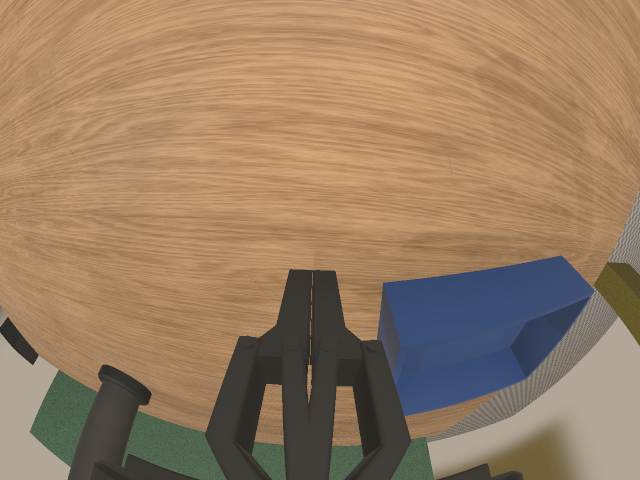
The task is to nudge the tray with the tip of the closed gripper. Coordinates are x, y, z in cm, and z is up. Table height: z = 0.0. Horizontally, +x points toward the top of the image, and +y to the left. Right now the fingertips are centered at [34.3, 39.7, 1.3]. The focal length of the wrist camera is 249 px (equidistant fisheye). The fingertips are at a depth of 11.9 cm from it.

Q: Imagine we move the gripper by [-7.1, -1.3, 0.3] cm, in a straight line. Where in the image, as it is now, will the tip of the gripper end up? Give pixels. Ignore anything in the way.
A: [333, 365]

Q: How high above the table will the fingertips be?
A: 1.6 cm

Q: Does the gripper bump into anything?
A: No

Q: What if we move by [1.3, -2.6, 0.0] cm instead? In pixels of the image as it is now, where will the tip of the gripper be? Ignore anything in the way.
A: [368, 265]

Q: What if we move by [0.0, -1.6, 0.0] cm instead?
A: [344, 287]

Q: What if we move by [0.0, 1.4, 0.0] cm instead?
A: [283, 287]
